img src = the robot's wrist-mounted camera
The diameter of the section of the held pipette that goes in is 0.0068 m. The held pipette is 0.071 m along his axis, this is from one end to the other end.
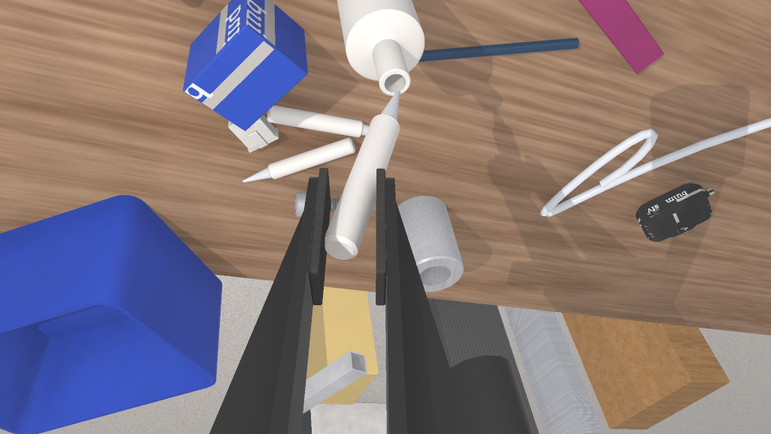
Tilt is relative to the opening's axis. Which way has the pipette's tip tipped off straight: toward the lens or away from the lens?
Away from the lens, by 6°.
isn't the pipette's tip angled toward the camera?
no
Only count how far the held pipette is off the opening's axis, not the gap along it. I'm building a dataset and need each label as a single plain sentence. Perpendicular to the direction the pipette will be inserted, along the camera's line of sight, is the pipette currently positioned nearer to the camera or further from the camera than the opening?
It is positioned further from the camera.
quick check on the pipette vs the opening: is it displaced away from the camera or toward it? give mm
away from the camera, 3.6 mm
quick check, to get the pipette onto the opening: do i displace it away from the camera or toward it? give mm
toward the camera, 3.6 mm
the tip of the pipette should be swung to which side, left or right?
left
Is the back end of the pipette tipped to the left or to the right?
left
